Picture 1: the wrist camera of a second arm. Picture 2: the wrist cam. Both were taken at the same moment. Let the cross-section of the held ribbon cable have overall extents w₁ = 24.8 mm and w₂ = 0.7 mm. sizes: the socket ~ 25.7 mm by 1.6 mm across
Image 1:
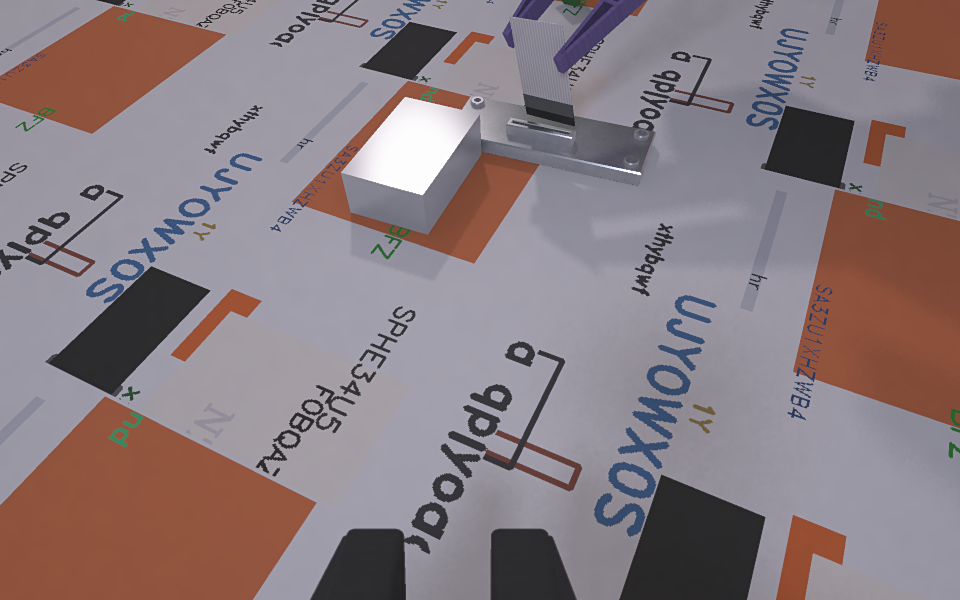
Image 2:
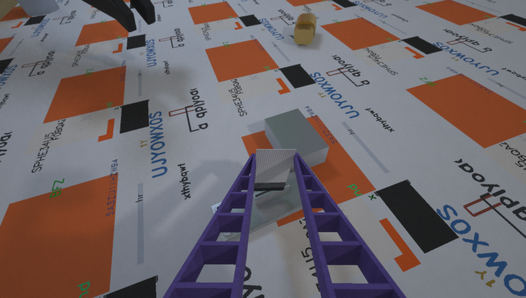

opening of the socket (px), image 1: (540, 127)
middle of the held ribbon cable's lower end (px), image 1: (550, 119)
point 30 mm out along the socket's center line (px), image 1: (543, 63)
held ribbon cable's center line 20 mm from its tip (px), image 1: (543, 77)
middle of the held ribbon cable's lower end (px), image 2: (267, 190)
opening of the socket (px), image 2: (270, 189)
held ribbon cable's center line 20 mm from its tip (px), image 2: (271, 173)
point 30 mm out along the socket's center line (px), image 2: (270, 166)
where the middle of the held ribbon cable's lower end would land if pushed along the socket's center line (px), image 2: (267, 192)
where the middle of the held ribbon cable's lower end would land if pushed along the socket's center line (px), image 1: (549, 126)
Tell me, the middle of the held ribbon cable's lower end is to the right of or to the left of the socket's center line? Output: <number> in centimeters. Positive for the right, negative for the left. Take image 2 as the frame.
-0.3
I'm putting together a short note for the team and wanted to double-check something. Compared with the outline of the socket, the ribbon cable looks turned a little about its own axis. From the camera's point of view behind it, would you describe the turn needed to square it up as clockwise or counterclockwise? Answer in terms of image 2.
Counterclockwise
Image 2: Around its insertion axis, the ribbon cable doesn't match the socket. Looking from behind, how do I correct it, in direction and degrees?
Counter-clockwise by 17.9°
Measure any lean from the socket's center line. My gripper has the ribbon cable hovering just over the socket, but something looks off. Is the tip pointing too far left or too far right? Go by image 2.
Too far left.
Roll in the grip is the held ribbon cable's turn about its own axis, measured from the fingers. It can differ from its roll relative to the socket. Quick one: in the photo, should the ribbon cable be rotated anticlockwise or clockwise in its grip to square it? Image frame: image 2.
It should be rotated clockwise in its grip.
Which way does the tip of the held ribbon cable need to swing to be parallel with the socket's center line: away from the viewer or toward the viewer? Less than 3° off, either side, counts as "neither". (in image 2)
away
